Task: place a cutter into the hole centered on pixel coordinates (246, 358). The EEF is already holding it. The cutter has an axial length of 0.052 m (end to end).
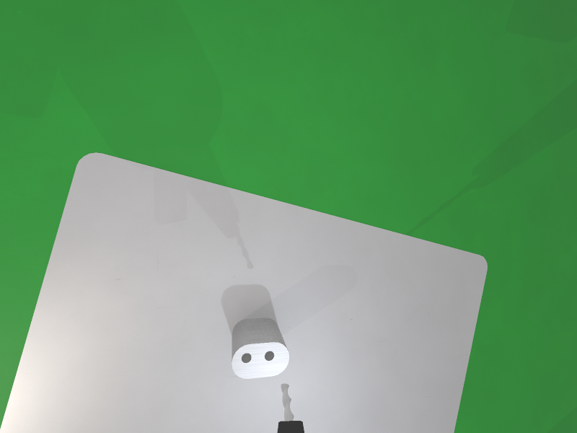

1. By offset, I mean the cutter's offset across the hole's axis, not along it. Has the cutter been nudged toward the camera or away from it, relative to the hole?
Away from it
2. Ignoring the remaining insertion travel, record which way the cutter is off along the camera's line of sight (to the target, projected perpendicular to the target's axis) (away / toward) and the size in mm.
Away, 3.5 mm
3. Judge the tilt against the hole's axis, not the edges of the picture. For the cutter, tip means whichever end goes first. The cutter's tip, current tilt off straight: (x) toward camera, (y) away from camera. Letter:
y
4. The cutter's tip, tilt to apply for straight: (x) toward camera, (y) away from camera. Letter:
x
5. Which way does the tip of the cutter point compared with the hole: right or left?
Right
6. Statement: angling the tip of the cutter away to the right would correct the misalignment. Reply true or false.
false
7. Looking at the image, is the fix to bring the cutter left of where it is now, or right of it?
The fix is to bring it left.
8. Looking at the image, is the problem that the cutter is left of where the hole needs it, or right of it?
It's right of it.
